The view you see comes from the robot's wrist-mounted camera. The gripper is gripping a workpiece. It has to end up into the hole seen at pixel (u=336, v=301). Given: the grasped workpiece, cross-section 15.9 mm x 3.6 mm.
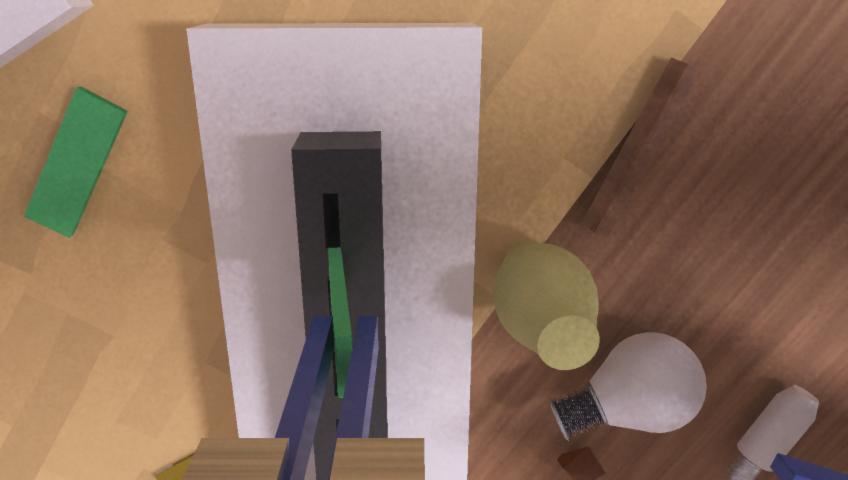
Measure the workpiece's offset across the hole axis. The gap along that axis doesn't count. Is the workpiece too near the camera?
Yes
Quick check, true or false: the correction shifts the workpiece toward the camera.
False
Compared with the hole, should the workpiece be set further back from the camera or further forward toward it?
Further back
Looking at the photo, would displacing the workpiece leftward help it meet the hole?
No
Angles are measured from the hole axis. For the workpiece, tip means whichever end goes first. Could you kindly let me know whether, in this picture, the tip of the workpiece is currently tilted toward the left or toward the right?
The tip is tilted toward the left.
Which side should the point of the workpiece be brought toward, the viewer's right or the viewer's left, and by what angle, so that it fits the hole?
The viewer's right, 6°
